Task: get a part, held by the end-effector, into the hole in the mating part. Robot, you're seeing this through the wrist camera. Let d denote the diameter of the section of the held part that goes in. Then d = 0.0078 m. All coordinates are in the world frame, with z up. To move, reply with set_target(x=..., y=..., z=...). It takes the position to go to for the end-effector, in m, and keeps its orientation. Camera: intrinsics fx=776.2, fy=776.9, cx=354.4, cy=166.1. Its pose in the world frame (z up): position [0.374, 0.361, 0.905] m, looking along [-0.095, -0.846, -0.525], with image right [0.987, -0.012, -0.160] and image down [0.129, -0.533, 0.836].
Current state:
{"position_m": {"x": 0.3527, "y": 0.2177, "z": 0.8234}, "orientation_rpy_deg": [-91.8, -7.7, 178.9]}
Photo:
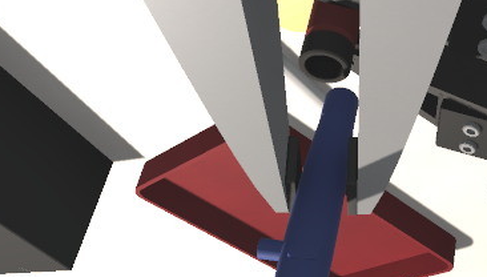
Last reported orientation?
[-91.8, -7.7, 178.9]

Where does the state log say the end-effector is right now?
{"x": 0.3527, "y": 0.2177, "z": 0.8234}

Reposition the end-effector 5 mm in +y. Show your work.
Now at {"x": 0.3527, "y": 0.2177, "z": 0.8234}
Move by {"x": 0.0000, "y": 0.0050, "z": 0.0000}
x: 0.3527 + 0.0000 = 0.3527
y: 0.2177 + 0.0050 = 0.2227
z: 0.8234 + 0.0000 = 0.8234
Final answer: set_target(x=0.3527, y=0.2227, z=0.8234)
